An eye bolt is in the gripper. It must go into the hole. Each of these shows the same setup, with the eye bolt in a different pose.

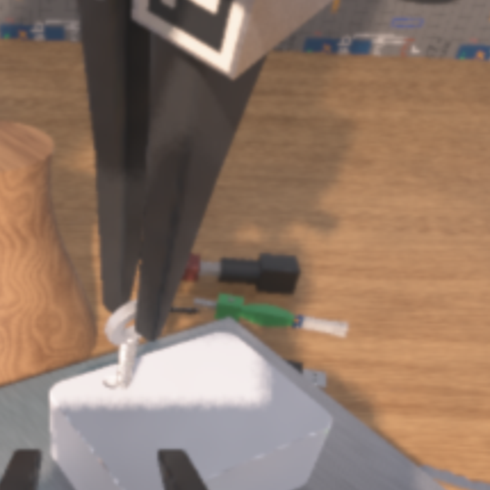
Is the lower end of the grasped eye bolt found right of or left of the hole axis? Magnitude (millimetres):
Right, 3.4 mm
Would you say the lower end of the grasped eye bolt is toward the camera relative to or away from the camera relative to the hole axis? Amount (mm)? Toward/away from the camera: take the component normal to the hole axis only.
Toward, 1.2 mm
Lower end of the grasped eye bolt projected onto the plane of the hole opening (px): (122, 385)
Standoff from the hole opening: 1.0 mm

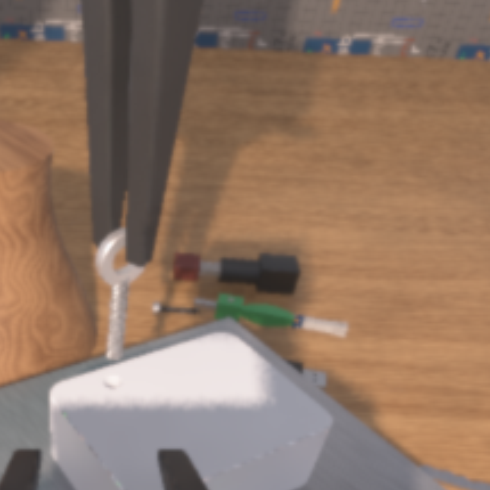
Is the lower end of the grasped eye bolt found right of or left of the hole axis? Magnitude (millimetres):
Right, 0.1 mm
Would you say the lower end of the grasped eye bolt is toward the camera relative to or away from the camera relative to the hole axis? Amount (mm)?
0.0 mm
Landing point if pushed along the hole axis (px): (112, 382)
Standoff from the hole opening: 10.6 mm

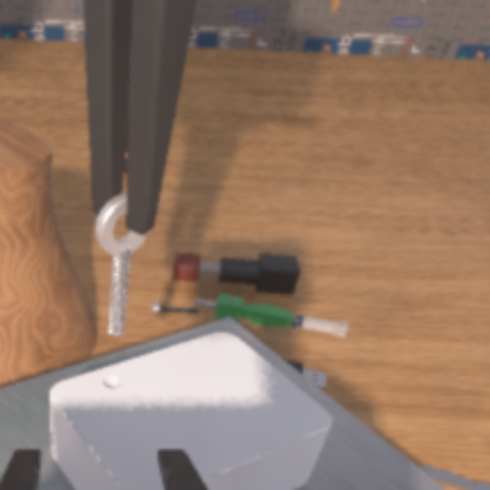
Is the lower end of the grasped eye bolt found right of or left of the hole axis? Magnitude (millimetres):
0.0 mm
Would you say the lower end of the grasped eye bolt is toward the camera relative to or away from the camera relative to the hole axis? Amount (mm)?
0.0 mm
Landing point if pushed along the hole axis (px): (112, 382)
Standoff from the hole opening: 19.6 mm
